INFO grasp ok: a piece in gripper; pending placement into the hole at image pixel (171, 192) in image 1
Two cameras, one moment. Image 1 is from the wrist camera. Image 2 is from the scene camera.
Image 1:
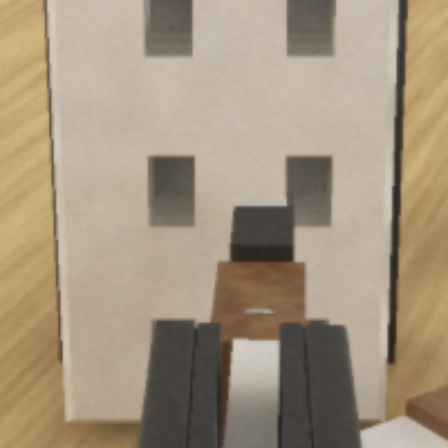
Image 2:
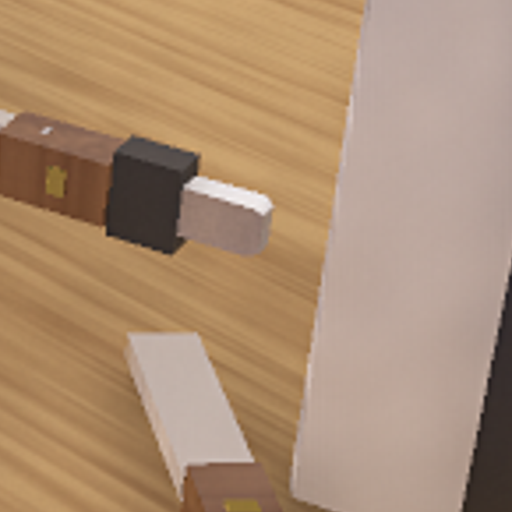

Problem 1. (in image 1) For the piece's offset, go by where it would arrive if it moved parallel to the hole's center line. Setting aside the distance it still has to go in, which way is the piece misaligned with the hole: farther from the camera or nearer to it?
Nearer
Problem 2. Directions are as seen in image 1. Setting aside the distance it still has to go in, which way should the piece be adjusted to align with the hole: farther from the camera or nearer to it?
Farther
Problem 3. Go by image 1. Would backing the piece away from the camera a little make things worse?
No
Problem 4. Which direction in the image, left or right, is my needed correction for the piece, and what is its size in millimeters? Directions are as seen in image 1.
Left, 10.3 mm
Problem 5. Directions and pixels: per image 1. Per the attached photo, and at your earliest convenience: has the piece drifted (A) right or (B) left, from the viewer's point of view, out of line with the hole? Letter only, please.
A
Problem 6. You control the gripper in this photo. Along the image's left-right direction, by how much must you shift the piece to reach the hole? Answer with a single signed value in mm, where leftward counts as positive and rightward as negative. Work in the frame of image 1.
+10.3 mm
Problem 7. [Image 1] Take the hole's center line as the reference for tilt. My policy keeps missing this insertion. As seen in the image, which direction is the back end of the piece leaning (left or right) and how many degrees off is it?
Left, 2 degrees
